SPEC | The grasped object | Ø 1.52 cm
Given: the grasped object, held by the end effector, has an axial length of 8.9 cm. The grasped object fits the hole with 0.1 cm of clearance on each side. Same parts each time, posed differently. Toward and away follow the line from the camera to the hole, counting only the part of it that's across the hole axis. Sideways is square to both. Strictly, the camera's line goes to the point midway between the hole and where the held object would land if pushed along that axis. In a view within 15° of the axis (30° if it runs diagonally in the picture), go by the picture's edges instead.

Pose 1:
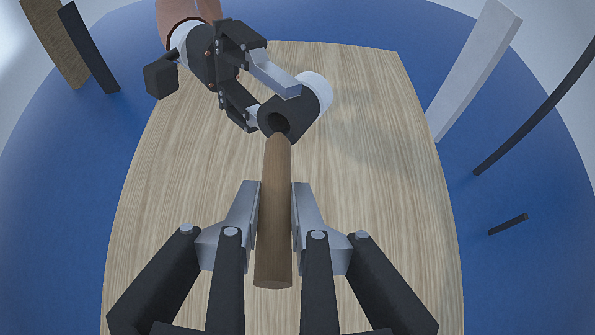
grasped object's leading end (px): [278, 135]
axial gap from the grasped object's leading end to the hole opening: 7 mm

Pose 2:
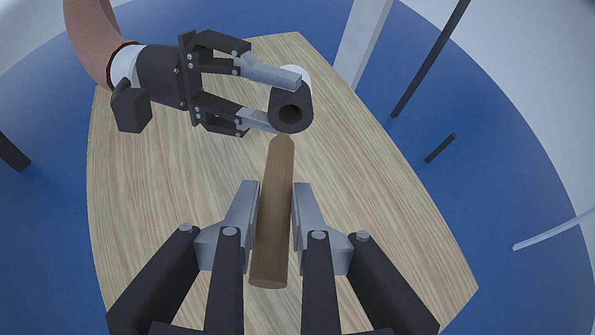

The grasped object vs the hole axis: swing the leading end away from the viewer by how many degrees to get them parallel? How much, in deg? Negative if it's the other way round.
-0.8
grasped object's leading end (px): [283, 136]
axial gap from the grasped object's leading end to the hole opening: 25 mm

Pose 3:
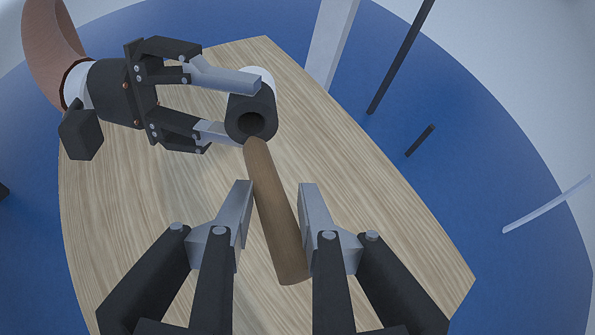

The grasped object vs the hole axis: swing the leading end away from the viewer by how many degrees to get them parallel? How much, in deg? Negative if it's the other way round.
-2.9
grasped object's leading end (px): [252, 139]
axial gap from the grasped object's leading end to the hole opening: 2 mm

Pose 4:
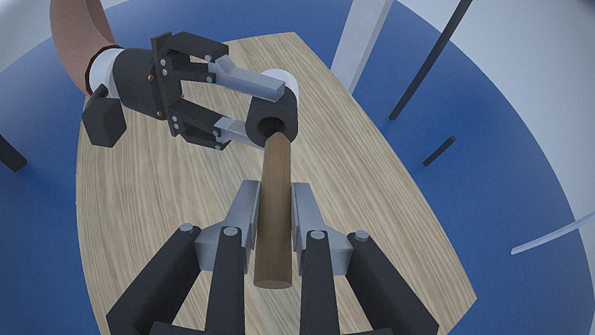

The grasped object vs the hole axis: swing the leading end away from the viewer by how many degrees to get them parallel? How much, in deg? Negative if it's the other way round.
-0.1
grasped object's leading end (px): [278, 135]
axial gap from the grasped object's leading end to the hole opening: 2 mm

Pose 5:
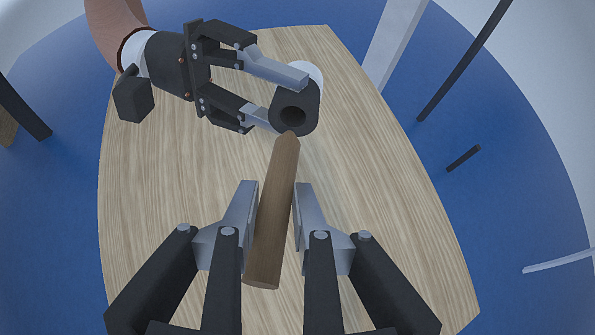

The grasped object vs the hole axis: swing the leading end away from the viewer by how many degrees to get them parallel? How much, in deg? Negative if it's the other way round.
0.0
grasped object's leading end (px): [289, 133]
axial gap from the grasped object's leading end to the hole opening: 13 mm

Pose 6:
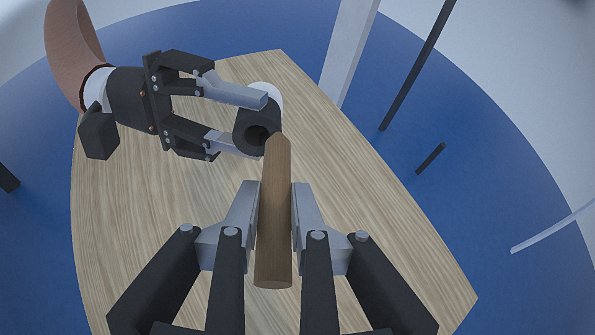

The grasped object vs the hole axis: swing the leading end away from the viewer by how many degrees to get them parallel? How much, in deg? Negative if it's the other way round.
4.8
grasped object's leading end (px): [278, 135]
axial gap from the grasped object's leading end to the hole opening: 6 mm
